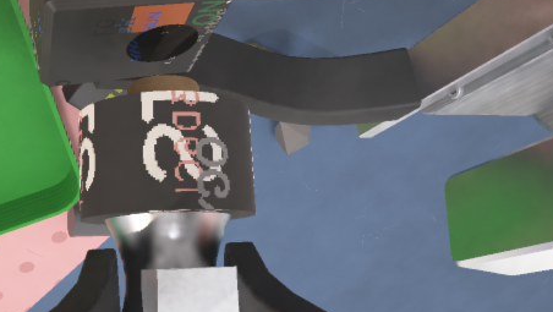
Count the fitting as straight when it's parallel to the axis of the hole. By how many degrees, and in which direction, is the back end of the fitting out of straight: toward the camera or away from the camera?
4.0°, away from the camera

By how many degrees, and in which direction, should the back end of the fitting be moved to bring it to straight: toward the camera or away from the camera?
4.0°, toward the camera

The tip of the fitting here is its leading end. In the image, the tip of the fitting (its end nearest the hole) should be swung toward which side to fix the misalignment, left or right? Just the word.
left

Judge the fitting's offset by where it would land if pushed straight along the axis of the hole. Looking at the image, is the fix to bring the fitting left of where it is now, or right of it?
The fix is to bring it right.

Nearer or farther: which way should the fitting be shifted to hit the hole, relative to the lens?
Farther

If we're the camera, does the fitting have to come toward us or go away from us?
away from us
